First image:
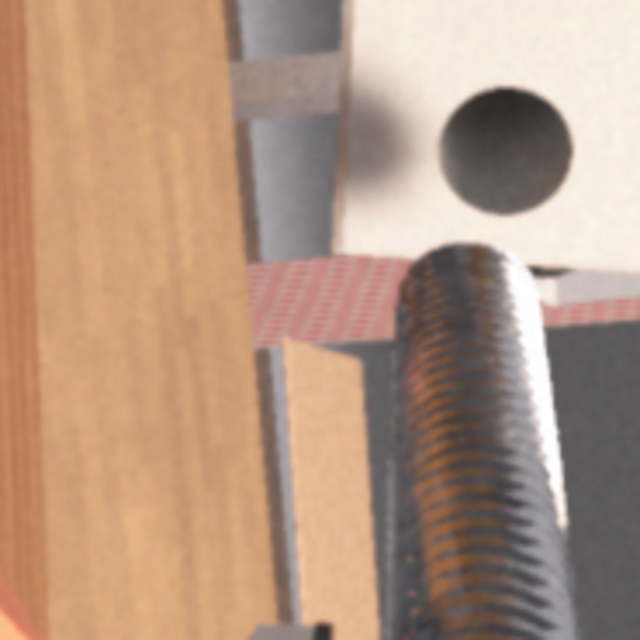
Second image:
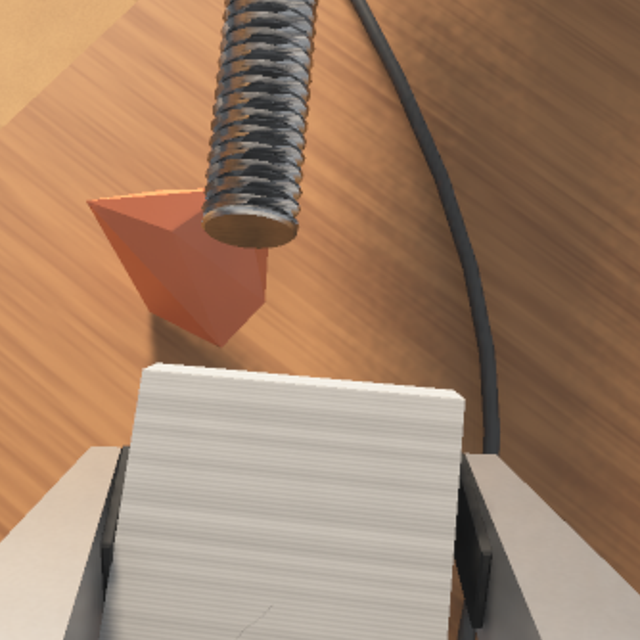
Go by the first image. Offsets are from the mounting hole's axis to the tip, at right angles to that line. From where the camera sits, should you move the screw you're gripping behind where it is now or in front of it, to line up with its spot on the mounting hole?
In front
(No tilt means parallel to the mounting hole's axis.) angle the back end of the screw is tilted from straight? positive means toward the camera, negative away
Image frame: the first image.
-2°
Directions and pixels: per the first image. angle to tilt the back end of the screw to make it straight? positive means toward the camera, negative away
+2°
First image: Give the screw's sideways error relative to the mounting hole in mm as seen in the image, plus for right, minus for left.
-5.4 mm
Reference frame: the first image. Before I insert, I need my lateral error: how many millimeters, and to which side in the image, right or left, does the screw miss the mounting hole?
5.4 mm, left
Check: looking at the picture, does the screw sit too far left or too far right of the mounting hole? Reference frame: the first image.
Too far left
